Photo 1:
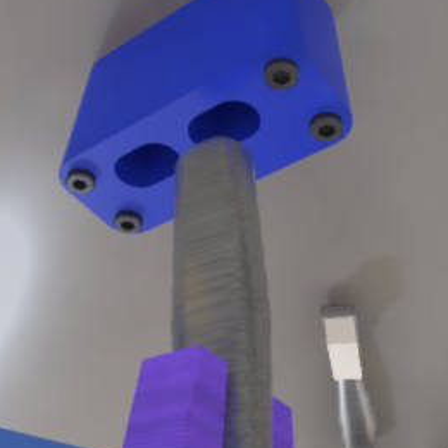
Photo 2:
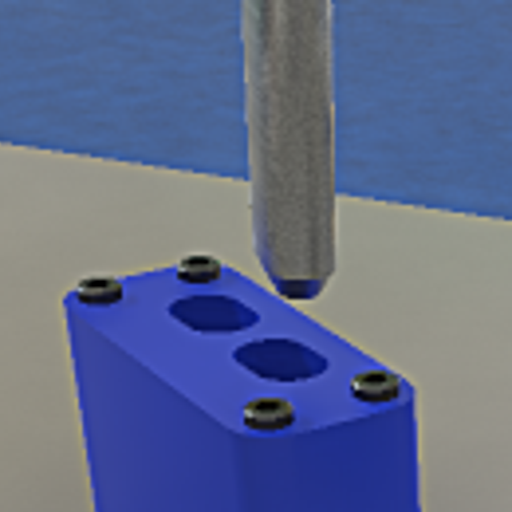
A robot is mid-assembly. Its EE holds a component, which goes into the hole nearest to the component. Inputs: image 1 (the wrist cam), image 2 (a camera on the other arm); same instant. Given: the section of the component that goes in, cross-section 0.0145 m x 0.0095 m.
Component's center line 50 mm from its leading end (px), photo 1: (225, 419)
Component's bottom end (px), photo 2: (295, 285)
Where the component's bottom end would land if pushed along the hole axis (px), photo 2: (301, 355)
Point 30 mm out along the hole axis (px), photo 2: (261, 130)
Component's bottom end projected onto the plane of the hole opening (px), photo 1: (215, 116)
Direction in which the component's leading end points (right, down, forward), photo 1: [0.02, -0.55, 0.84]
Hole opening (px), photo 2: (280, 359)
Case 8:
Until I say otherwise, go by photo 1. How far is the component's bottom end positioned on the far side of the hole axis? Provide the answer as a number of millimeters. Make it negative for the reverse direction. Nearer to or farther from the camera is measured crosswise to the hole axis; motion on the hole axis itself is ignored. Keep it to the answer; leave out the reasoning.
-2
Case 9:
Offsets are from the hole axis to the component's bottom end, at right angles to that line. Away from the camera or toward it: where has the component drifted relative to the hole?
Toward it
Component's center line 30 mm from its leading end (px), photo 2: (287, 53)
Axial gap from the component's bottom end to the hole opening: 10 mm
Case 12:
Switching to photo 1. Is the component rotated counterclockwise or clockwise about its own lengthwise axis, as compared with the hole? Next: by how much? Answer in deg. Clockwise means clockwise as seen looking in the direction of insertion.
Clockwise, 13°
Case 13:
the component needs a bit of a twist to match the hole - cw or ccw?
ccw
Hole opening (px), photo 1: (223, 126)
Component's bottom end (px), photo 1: (213, 150)
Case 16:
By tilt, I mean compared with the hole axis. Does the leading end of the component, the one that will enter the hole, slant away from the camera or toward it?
away
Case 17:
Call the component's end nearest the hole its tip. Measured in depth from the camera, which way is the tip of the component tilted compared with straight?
Away from the camera
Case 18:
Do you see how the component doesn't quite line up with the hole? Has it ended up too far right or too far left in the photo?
It's ended up too far left.
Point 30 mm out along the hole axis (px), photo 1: (218, 250)
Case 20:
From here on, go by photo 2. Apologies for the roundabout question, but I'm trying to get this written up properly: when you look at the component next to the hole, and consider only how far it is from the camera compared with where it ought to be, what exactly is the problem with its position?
It's too far from the camera
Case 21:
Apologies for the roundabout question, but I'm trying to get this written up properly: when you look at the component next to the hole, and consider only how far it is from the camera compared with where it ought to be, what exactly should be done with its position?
Move it closer to the camera
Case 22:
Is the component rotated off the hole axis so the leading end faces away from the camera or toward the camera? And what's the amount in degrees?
Away, 5°
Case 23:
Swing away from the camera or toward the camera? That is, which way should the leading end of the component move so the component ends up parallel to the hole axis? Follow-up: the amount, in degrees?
Toward, 5°
